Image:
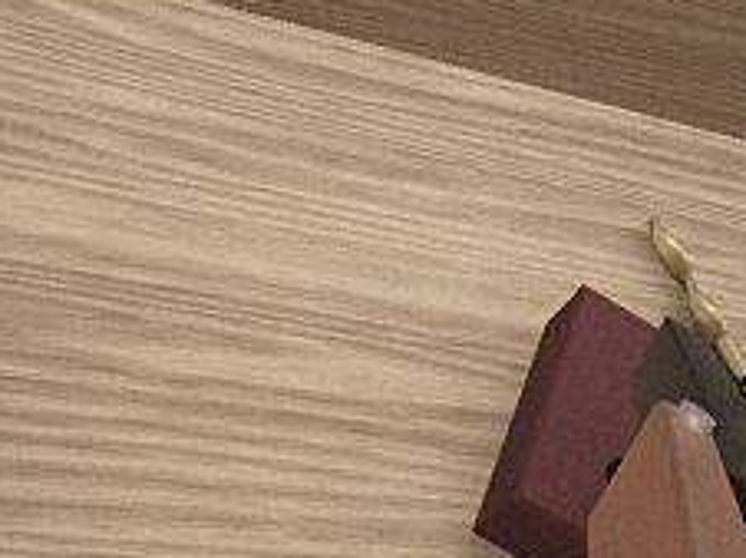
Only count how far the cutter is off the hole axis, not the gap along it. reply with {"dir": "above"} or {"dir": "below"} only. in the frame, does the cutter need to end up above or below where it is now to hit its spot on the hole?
{"dir": "below"}
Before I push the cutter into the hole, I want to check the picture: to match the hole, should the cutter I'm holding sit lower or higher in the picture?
lower
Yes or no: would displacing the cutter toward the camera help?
Yes
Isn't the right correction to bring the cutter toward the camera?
Yes
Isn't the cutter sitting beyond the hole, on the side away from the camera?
Yes
